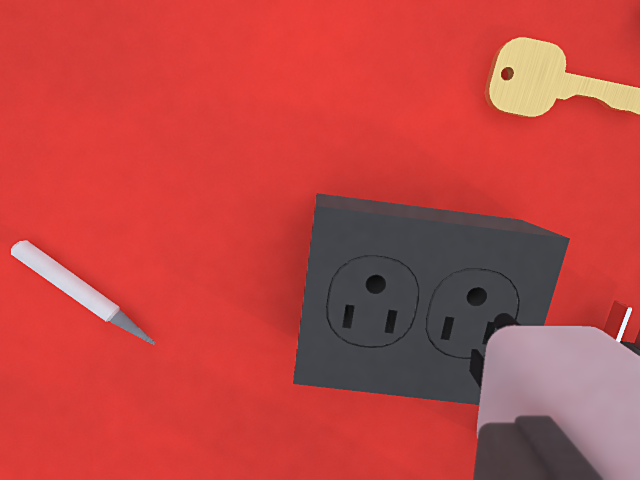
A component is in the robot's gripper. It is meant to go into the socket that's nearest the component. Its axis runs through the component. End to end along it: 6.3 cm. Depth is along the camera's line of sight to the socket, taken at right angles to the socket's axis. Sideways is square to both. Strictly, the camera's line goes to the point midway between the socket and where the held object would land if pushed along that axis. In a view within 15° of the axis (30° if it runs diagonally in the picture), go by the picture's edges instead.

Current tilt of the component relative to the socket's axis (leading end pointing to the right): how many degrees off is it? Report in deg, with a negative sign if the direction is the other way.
+1
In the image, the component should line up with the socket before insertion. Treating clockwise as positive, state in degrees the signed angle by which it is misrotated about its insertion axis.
-7°
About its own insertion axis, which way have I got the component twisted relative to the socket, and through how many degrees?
Counterclockwise, through 7 degrees.
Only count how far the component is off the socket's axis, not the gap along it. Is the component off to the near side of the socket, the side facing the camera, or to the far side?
far
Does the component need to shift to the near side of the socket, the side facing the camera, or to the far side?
near
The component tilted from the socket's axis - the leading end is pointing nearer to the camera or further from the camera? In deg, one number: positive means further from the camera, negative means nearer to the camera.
+1
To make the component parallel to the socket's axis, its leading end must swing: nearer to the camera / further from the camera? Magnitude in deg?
nearer, 1 degree
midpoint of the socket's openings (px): (472, 315)
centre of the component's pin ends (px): (499, 341)
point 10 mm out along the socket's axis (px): (486, 331)
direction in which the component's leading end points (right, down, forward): [0.02, -0.25, 0.97]
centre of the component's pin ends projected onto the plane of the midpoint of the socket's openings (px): (476, 315)
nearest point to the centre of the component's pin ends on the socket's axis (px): (495, 341)
